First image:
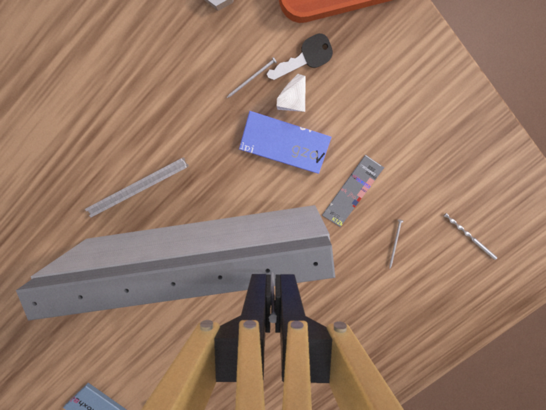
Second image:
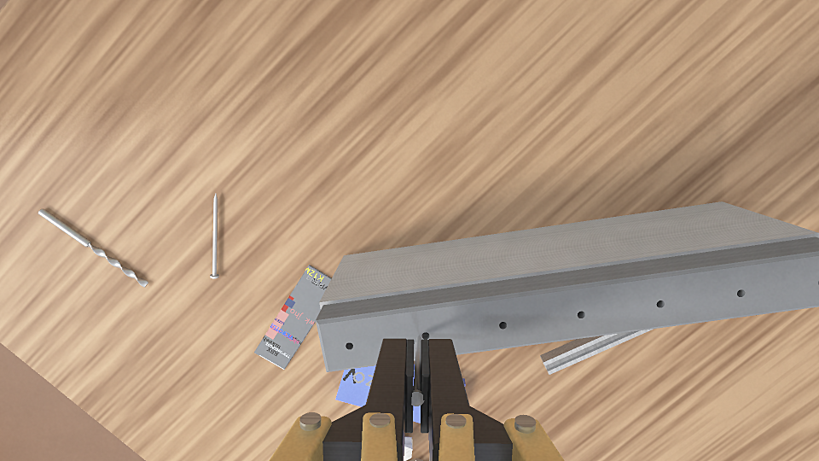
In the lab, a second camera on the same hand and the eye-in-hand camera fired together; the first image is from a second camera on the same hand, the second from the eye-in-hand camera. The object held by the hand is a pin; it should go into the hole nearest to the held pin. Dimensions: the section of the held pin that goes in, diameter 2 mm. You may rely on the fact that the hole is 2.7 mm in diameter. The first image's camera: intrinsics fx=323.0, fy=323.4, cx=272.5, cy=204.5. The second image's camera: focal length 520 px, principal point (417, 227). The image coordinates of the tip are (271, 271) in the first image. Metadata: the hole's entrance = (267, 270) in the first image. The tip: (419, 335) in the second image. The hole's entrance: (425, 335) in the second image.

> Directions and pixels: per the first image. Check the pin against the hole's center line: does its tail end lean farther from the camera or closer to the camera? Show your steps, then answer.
If it were straight, the pin would be seen about 27° from end-on
It's seen about 29° from end-on
Its tail end leans 29 - 27 = 2° farther from the camera, so its tip points closer to the camera
Final answer: farther
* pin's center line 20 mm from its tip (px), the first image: (272, 291)
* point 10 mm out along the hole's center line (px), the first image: (267, 279)
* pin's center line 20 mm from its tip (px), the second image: (418, 361)
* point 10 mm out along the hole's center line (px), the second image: (425, 349)
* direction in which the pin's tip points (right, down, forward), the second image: [0.02, -0.20, 0.98]
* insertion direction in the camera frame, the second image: [0.01, -0.23, 0.97]
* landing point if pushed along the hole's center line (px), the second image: (419, 335)
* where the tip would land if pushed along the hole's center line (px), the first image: (271, 271)
